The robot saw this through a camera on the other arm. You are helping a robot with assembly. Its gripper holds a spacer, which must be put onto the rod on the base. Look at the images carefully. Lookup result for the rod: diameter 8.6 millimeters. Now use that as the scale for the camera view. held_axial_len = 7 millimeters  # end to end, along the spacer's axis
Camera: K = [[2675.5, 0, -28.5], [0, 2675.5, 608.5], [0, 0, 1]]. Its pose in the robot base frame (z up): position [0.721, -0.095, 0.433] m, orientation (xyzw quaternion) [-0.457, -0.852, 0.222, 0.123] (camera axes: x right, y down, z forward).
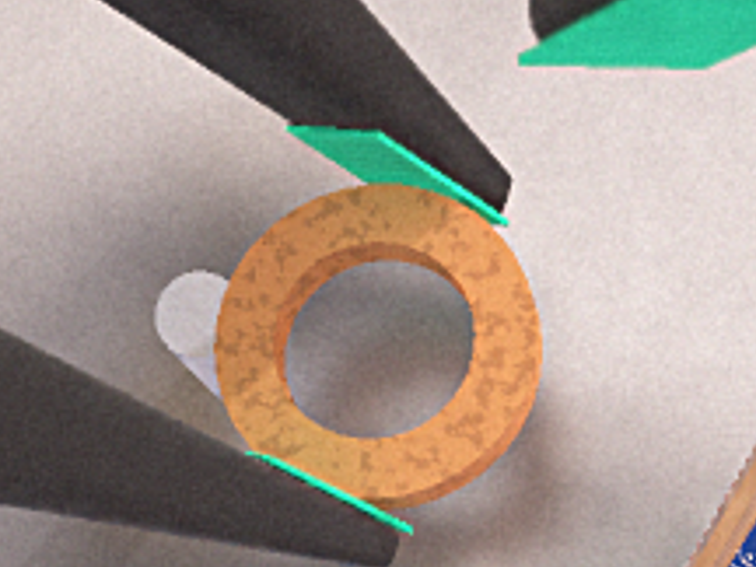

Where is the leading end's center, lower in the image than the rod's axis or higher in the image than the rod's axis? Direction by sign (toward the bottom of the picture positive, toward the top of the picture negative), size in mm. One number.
5.9

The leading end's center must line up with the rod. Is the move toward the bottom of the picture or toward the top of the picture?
Up

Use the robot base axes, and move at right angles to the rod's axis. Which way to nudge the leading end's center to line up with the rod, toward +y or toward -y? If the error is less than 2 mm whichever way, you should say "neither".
-y

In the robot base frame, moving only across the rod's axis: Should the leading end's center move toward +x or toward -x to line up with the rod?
+x

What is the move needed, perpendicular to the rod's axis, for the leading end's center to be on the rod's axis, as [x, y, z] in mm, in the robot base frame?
[3.7, -18.9, -2.0]

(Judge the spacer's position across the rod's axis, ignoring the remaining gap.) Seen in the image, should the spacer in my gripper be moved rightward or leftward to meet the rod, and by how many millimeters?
Leftward, 18.4 mm

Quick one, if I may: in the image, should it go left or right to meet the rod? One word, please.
left

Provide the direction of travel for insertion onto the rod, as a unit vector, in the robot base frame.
[-0.47, 0.00, -0.88]

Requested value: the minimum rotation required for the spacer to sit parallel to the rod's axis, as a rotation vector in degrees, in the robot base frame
[-3, 2, 1]

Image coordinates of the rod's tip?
(198, 314)

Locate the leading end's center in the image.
(382, 356)

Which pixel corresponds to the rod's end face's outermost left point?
(155, 316)

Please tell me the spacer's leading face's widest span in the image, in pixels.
319

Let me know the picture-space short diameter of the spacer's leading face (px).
301

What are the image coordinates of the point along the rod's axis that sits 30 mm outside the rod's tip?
(139, 245)

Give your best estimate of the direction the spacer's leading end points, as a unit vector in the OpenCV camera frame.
[0.28, 0.14, 0.95]

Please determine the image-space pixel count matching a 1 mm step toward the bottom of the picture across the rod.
10.0

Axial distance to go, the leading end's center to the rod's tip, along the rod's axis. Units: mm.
4.5 mm

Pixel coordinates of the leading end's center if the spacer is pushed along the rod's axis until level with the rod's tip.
(387, 365)

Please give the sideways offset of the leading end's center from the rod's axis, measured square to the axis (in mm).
19.3
